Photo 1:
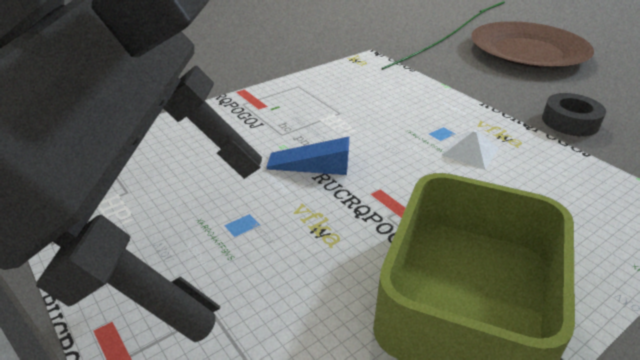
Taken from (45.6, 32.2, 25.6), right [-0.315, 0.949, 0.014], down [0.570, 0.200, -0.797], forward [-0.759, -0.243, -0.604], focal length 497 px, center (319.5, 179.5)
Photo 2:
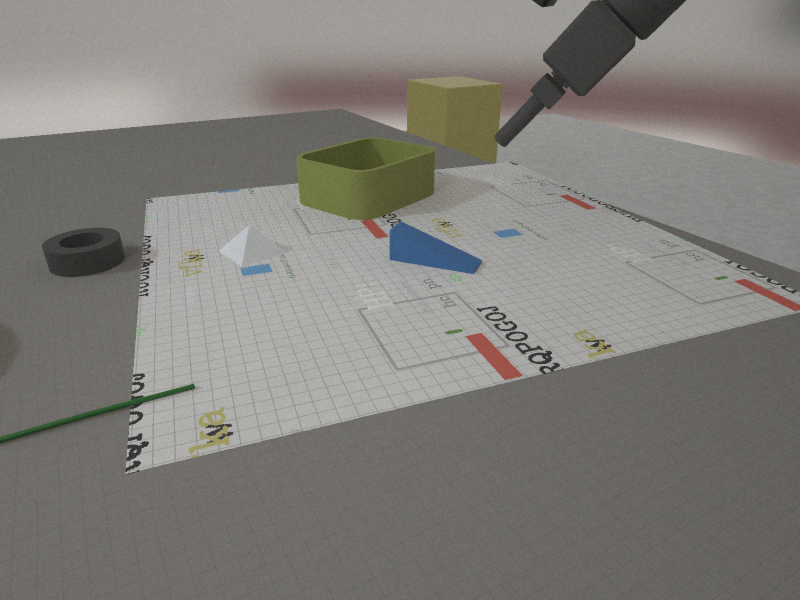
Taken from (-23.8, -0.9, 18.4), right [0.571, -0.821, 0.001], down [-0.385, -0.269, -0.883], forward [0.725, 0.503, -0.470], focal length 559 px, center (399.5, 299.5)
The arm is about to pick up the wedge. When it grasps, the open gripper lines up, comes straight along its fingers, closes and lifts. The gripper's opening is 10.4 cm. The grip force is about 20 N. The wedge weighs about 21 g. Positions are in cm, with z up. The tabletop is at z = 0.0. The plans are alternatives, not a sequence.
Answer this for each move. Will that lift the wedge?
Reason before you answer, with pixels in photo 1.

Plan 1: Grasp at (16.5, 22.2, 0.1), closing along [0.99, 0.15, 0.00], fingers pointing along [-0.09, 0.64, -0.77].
Open fingertips: (298, 247) and (322, 164)
Their height above the table: 0.1 cm
Way in: a finger hits the wedge at (302, 151).
Answer: No.

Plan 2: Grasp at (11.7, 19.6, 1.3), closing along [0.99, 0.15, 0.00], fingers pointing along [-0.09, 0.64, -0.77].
Open fingertips: (288, 188) and (312, 122)
Their height above the table: 1.3 cm
Way in: clear.
The fingers overlap it by 0.3 cm from their tips.
Width at the pads: 2.2 cm
Once gripped, the pads press on it about 5° from head-on.
Weight: about 21 g
Center of mass: (318, 157)
The pads can hold that.
Answer: Yes.
